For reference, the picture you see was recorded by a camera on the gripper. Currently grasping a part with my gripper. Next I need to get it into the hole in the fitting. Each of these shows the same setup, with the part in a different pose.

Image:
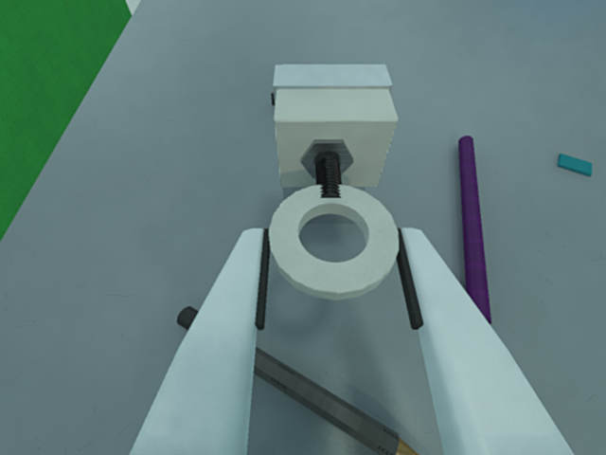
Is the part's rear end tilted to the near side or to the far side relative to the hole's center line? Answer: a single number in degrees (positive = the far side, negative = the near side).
0
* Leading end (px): (327, 164)

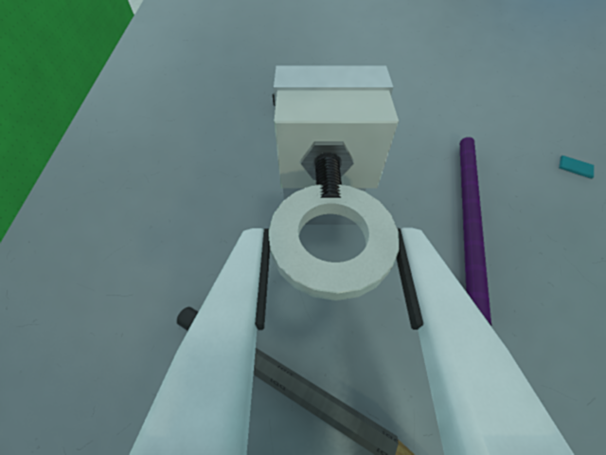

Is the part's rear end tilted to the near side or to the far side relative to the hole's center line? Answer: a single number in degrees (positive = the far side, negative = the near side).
0
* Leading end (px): (327, 164)

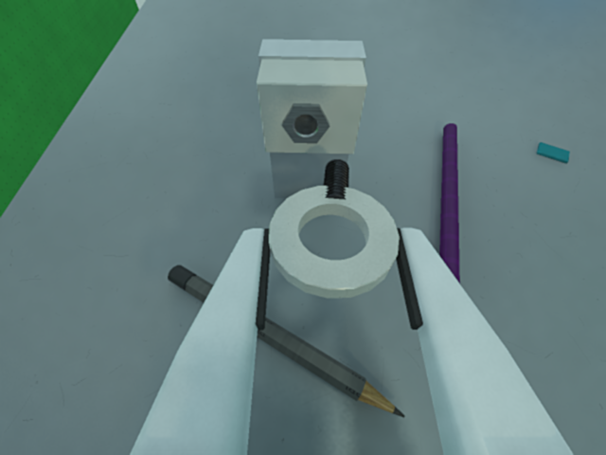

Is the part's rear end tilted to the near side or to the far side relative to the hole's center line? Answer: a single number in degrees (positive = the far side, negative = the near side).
-3
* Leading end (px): (337, 168)

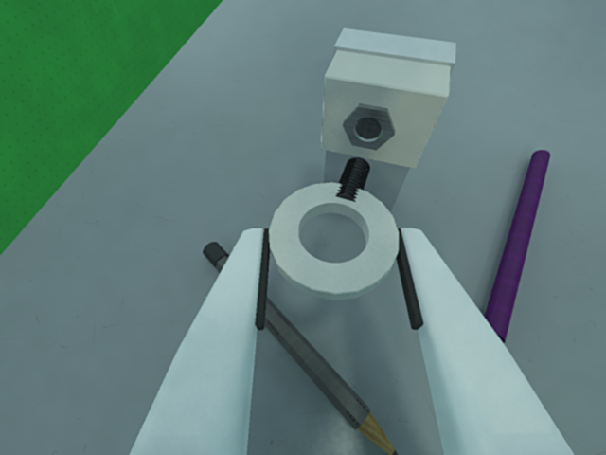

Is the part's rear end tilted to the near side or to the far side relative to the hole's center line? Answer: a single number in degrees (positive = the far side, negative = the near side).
0
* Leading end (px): (358, 166)
